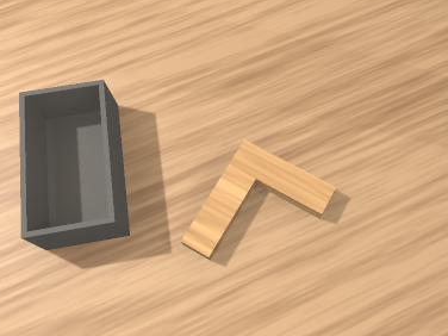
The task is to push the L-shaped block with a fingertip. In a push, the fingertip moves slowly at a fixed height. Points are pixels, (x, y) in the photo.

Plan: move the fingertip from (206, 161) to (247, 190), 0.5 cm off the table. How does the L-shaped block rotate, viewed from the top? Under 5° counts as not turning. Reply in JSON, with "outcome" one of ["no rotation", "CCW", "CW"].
{"outcome": "no rotation"}
